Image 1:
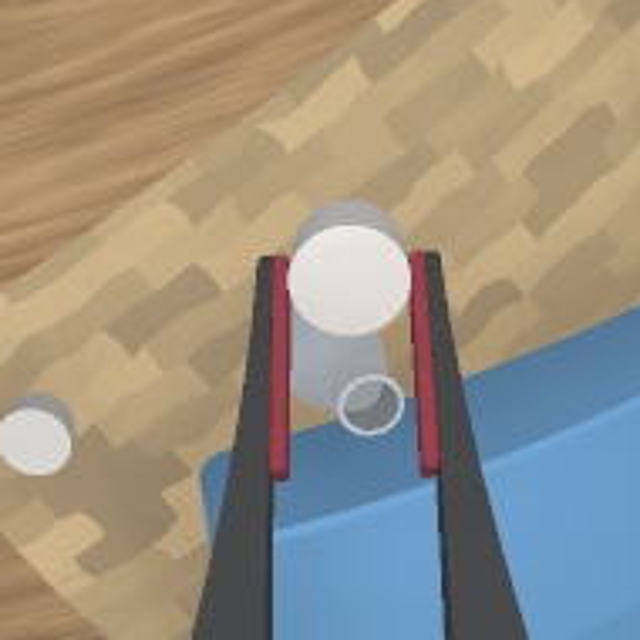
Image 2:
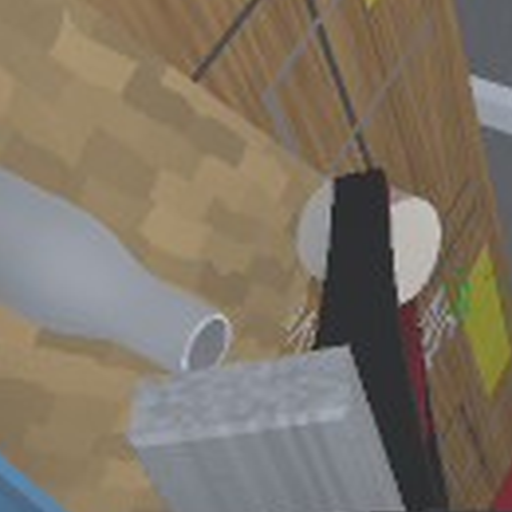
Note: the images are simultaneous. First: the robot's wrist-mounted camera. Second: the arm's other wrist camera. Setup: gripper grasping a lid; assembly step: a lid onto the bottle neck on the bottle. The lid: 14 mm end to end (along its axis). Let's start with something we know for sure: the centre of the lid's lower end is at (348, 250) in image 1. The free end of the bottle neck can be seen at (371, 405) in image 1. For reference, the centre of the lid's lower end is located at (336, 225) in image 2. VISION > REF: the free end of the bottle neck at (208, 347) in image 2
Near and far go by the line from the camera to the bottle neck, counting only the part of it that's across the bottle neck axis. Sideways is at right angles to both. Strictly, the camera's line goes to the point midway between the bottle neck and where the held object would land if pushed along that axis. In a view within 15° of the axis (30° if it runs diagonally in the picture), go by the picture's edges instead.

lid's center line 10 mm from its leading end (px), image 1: (349, 272)
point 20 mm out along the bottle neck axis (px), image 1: (405, 444)
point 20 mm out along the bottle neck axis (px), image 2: (326, 406)
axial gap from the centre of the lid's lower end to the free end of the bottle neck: 4.6 mm
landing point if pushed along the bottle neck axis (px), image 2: (311, 215)
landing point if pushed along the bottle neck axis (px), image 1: (342, 247)
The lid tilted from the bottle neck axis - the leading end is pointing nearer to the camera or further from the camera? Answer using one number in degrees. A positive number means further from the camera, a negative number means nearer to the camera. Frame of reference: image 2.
16
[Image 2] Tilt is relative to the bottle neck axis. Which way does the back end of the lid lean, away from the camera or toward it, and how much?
Toward the camera, 16 degrees.
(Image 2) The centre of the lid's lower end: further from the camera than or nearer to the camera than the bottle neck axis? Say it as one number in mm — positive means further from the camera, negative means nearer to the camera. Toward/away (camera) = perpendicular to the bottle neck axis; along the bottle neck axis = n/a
12.5
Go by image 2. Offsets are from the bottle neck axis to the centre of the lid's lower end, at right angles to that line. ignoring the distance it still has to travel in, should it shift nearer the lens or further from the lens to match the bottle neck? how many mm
nearer the lens, 12.5 mm
